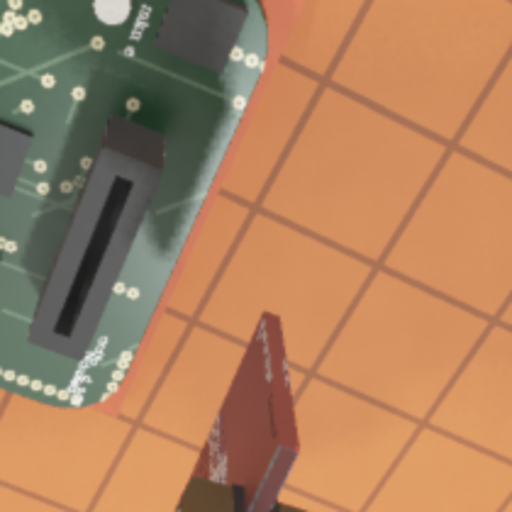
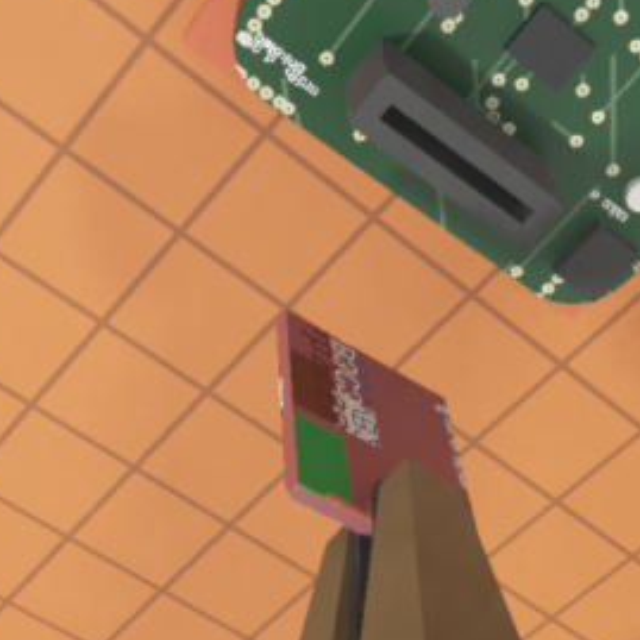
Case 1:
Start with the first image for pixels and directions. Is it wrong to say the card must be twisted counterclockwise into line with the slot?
Yes
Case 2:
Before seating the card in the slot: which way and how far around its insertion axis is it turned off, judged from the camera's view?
counterclockwise 1.9°
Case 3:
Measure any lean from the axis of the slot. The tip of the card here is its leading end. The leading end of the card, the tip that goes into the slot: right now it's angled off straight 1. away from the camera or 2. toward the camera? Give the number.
1
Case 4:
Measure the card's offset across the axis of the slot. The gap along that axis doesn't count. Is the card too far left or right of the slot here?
right
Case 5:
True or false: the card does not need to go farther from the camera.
True
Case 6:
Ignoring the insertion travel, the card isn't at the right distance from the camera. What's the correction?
Bring it closer to the camera.
